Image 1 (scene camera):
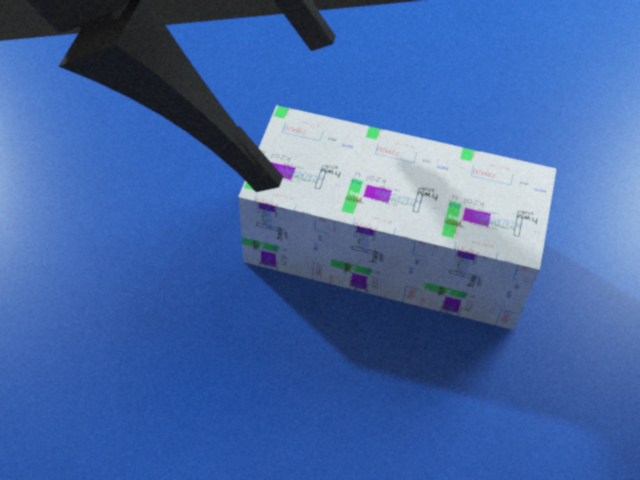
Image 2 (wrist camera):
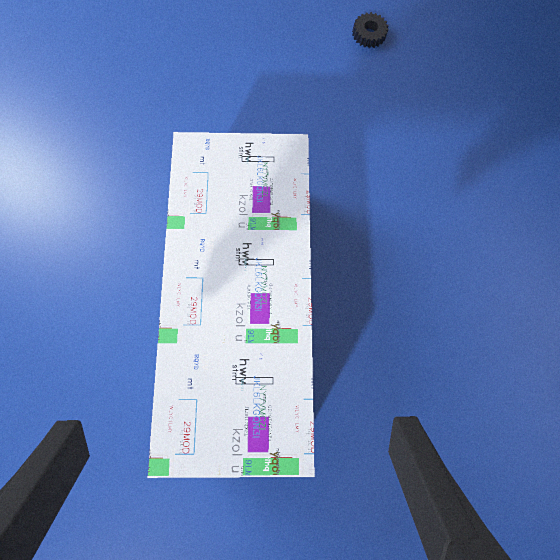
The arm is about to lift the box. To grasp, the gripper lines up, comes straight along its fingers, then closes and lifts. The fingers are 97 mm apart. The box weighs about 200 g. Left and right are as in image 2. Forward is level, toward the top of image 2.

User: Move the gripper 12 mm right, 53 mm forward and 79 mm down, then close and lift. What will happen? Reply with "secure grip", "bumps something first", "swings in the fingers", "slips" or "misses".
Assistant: bumps something first

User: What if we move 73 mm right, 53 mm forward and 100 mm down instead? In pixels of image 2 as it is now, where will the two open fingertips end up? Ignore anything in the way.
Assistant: (295, 314) and (448, 313)

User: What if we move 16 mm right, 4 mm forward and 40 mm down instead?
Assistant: (172, 410) and (396, 407)

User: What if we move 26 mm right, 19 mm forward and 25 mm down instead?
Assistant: (189, 374) and (431, 372)

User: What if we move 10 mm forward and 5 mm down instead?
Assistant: (97, 402) and (383, 399)

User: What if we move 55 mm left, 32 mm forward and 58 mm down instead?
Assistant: (39, 344) and (237, 343)

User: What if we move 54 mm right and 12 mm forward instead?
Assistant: (257, 396) and (547, 393)
